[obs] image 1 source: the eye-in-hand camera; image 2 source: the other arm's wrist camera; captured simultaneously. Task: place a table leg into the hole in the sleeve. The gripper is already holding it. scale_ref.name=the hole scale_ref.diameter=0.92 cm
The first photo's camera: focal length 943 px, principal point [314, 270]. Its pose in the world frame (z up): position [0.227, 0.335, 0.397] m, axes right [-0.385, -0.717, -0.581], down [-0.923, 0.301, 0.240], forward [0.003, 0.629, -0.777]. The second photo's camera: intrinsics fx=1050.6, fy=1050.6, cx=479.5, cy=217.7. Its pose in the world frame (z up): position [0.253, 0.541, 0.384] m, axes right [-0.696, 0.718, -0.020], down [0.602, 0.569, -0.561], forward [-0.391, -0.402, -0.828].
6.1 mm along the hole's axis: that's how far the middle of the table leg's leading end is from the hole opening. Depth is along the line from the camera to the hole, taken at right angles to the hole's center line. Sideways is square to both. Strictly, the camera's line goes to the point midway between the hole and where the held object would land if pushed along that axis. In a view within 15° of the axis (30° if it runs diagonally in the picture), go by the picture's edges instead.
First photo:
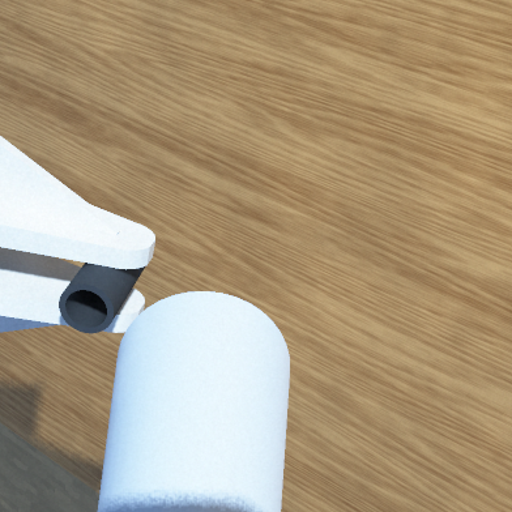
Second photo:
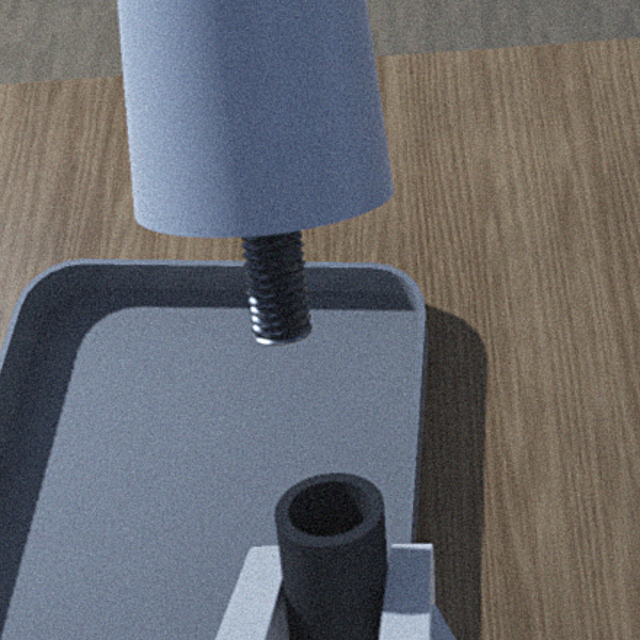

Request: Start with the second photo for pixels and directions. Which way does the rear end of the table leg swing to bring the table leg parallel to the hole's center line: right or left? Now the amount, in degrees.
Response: 0°
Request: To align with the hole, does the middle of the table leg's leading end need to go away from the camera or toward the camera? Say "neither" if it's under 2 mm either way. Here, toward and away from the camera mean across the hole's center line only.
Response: toward
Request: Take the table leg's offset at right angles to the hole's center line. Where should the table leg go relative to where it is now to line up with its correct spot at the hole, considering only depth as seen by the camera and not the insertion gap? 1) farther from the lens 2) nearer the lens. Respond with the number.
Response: 2
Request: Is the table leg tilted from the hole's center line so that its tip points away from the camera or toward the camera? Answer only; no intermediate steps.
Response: toward
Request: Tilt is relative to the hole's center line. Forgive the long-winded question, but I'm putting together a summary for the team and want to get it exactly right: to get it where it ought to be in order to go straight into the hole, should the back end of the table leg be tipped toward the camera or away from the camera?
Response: Toward
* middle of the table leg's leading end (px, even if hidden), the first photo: [208, 319]
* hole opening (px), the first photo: [86, 308]
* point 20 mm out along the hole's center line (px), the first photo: [53, 357]
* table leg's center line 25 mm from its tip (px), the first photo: [202, 386]
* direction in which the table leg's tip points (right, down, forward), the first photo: [-0.05, -0.44, 0.90]
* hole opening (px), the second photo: [329, 507]
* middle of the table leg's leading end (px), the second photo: [282, 334]
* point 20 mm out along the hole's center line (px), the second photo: [315, 355]
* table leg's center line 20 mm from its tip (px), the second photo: [266, 188]
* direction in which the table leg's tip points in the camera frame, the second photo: [0.05, 0.96, 0.28]
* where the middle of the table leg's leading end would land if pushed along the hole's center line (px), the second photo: [287, 373]
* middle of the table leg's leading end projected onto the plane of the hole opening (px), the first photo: [214, 305]
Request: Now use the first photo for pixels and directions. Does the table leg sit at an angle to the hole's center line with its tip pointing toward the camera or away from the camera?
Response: away
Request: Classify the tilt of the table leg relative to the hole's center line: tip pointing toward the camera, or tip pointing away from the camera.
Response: away
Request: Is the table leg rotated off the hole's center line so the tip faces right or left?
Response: left
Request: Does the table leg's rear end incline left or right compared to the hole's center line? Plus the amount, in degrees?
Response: 8° right
